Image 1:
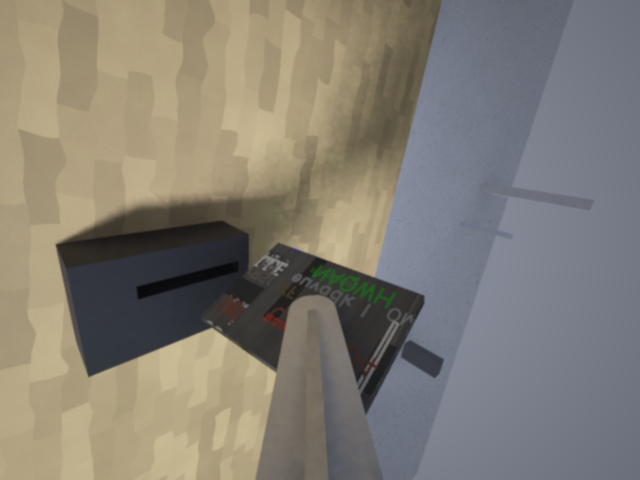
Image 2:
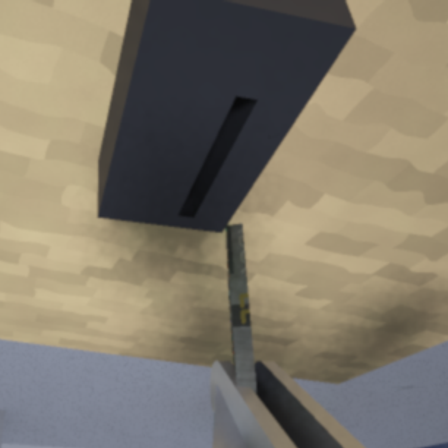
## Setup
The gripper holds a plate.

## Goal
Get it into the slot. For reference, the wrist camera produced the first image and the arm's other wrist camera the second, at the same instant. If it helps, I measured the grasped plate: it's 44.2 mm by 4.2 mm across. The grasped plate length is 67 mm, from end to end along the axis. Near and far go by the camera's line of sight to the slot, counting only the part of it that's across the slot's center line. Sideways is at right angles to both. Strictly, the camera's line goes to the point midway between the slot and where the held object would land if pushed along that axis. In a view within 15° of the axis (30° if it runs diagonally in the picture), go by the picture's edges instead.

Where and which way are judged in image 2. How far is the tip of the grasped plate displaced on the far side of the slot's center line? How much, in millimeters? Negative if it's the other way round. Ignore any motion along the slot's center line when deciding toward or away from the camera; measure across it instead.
12

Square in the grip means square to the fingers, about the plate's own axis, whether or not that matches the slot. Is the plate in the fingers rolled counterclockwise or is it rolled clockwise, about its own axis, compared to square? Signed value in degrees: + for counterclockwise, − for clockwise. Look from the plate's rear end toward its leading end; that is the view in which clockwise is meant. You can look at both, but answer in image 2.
16

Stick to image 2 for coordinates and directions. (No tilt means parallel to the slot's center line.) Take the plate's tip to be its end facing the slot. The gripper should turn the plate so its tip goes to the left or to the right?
So the tip goes to the left.

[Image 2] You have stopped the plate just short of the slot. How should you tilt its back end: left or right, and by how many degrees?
Right, 3°

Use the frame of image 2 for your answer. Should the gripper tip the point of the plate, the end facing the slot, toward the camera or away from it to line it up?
Away from it

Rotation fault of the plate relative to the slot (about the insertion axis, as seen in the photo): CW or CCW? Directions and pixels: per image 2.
CCW

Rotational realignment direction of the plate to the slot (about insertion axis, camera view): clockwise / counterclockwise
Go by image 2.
clockwise

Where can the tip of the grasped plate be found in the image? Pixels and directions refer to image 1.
(244, 278)

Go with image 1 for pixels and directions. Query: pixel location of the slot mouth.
(193, 278)

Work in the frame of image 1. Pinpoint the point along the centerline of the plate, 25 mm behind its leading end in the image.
(289, 301)

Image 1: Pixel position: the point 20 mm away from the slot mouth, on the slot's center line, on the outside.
(214, 296)

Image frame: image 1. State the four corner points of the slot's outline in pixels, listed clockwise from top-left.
(136, 286), (238, 260), (238, 271), (137, 299)

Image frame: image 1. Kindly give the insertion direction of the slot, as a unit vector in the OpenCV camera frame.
[-0.71, -0.29, 0.64]

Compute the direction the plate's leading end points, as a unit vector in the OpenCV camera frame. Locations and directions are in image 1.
[-0.80, -0.25, 0.55]

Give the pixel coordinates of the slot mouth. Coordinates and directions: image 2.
(211, 166)

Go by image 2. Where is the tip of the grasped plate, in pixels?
(234, 262)

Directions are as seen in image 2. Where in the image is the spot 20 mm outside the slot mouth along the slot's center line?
(218, 218)

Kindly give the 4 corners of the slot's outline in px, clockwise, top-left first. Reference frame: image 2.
(236, 95), (257, 99), (194, 217), (177, 215)

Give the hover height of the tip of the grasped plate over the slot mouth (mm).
28

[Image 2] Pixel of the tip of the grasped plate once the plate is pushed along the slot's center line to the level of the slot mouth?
(224, 192)

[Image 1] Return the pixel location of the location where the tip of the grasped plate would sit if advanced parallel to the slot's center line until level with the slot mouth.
(212, 256)
